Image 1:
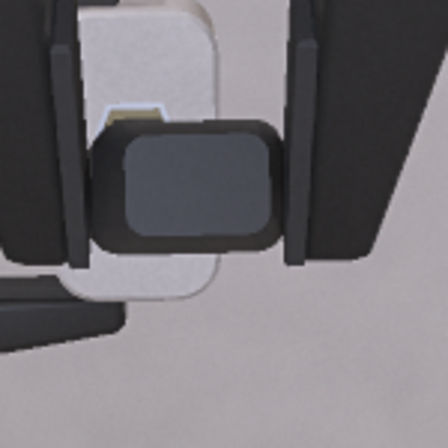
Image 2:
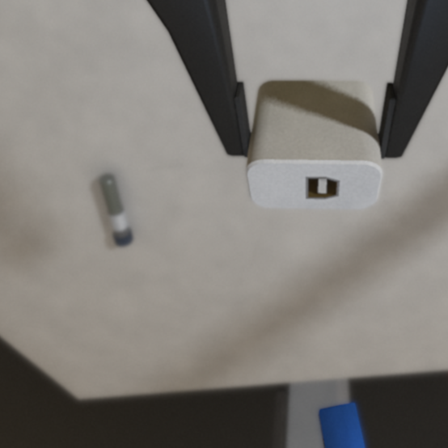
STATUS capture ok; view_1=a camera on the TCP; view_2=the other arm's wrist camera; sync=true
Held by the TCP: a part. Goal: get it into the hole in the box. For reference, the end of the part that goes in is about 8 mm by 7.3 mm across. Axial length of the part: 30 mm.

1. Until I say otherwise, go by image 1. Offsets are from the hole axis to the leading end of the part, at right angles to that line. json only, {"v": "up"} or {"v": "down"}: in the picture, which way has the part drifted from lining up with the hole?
{"v": "up"}
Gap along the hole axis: 51.7 mm
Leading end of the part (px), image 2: [336, 407]
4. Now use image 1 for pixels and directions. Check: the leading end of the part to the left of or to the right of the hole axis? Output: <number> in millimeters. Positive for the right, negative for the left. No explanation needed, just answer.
3.9
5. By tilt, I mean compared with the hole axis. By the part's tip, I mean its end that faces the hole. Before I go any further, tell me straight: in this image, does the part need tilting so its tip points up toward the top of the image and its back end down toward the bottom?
Yes
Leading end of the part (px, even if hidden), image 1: [161, 195]
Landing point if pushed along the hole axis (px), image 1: [167, 118]
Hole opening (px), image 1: [135, 140]
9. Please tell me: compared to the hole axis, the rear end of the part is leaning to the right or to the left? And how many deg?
Right, 5°
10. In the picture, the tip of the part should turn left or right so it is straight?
right
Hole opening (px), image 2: [322, 188]
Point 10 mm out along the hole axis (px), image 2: [322, 219]
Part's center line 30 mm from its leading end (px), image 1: [197, 184]
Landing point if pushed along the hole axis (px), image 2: [331, 197]
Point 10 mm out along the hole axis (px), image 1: [132, 152]
